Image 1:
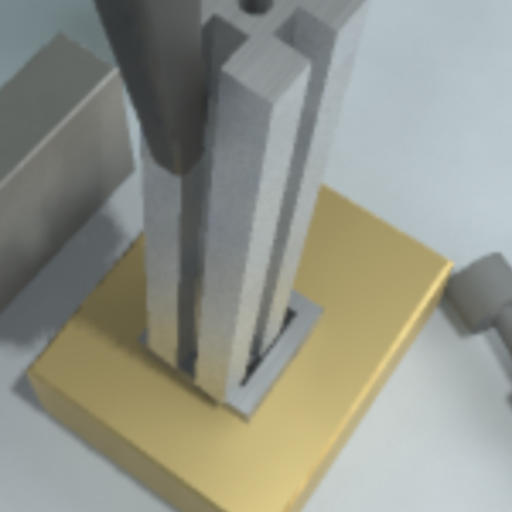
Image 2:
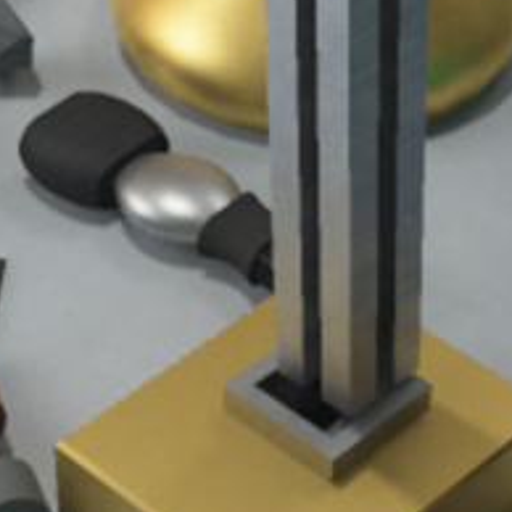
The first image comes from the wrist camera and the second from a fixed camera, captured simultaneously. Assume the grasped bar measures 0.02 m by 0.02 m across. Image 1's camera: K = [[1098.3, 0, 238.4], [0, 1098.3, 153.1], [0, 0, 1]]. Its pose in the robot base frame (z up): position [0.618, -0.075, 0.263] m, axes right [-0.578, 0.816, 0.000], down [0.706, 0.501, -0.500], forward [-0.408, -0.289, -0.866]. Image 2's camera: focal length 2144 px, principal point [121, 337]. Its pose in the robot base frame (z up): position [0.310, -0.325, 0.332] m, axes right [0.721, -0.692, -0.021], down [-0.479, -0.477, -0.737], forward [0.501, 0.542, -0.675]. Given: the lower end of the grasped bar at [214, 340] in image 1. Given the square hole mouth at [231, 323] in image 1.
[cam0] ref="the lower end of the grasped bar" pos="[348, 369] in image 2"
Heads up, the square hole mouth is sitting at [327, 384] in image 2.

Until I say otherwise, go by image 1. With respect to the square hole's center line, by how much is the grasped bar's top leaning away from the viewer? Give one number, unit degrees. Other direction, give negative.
-2
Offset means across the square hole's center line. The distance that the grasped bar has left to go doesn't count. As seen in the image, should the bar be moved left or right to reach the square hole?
Right
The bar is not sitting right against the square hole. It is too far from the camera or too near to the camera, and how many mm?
Too near to the camera, by 4.1 mm.
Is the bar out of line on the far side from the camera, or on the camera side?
On the camera side, 4.1 mm.
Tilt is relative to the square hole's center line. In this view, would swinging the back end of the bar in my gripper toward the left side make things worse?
No
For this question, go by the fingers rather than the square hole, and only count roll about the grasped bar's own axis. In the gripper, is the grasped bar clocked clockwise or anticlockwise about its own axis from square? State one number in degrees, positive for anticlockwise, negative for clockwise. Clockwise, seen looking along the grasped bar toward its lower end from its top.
0
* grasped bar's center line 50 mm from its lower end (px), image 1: [225, 250]
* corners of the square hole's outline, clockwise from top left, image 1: [220, 262], [297, 313], [242, 388], [164, 334]
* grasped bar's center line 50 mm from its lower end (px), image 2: [347, 164]
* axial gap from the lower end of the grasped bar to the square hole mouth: 0.9 mm
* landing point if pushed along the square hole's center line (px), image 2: [348, 372]
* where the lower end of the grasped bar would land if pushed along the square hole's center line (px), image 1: [214, 342]
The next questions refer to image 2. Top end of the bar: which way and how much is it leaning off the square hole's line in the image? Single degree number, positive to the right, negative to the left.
-3°
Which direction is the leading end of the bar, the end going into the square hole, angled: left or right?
right
